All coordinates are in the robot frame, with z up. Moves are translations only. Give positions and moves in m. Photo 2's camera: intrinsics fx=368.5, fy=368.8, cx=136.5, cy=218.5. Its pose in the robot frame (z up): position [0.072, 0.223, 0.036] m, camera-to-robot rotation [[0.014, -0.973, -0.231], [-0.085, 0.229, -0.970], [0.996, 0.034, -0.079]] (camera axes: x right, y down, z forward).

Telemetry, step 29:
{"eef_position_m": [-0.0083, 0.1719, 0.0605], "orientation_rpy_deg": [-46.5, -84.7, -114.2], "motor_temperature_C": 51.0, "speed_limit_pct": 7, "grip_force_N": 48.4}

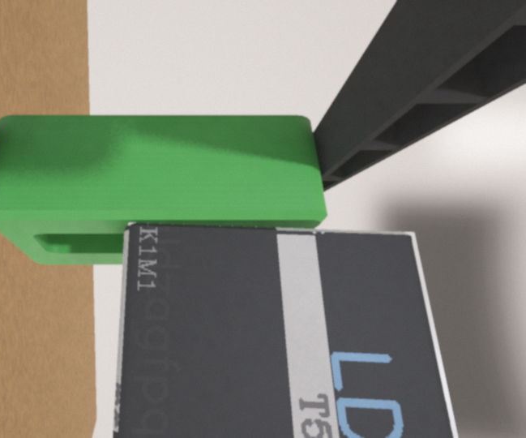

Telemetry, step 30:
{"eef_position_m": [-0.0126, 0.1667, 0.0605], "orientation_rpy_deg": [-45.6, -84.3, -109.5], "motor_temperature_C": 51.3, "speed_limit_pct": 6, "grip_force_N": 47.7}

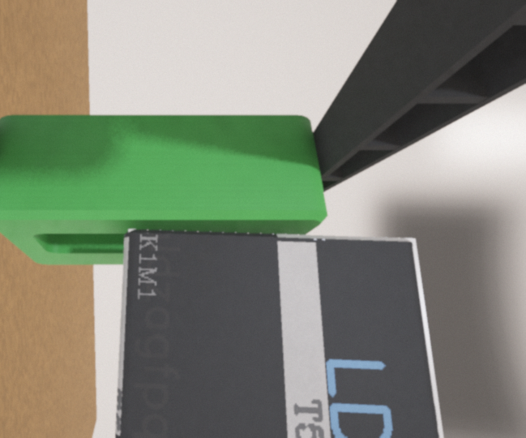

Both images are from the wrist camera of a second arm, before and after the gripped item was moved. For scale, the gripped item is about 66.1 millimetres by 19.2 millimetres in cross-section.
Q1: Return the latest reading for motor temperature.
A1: 51.3 C

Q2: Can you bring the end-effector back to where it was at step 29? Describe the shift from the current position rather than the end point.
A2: [0.0043, 0.0052, 0.0000]

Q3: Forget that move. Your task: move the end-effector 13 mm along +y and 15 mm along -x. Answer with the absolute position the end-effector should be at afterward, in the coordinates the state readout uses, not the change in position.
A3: [-0.0276, 0.1797, 0.0605]
